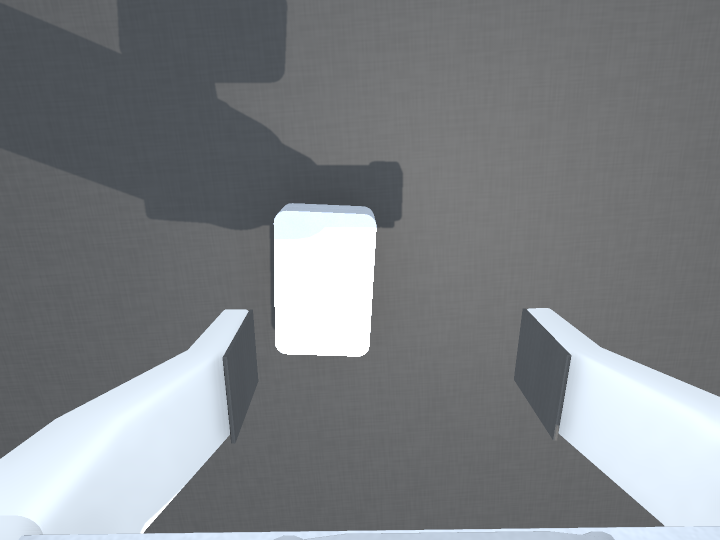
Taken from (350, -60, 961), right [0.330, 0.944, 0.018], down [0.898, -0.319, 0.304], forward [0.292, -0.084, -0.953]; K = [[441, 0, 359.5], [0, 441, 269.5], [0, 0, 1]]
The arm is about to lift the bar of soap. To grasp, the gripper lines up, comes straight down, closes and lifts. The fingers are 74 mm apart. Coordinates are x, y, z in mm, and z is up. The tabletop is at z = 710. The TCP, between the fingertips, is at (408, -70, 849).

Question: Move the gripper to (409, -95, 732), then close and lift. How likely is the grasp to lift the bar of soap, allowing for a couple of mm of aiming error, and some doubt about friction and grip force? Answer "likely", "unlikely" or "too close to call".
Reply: too close to call

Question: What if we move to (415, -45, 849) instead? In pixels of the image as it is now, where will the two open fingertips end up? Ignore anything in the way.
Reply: (348, 337) and (609, 336)

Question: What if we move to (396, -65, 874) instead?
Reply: (230, 343) and (566, 342)
